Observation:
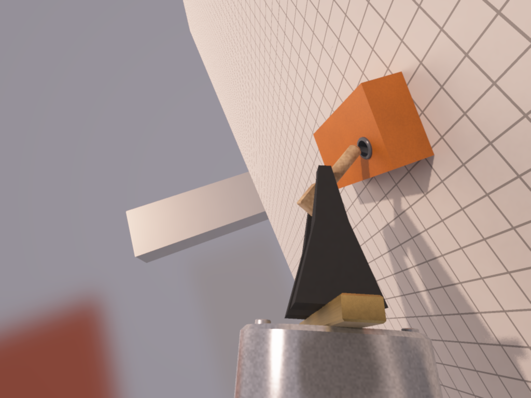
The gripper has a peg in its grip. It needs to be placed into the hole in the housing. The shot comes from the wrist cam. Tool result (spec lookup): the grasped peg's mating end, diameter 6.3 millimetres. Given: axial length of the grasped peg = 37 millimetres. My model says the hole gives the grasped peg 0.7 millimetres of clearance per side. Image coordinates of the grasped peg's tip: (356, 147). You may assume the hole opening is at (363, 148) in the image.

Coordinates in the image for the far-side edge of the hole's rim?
(358, 150)
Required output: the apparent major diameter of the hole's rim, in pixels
17 px
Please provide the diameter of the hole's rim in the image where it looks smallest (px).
9 px
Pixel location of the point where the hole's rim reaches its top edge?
(360, 140)
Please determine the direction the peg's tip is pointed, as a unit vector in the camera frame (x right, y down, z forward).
[0.64, -0.77, 0.09]
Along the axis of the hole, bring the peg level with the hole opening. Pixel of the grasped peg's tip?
(361, 146)
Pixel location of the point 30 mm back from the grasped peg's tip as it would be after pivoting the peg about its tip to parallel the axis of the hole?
(297, 167)
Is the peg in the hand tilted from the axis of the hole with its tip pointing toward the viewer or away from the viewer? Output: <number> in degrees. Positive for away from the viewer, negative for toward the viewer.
-2
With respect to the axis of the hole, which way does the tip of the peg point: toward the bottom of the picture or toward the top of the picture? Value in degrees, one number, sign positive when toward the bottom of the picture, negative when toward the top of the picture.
-31
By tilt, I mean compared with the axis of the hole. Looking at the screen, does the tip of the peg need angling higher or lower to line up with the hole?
Lower
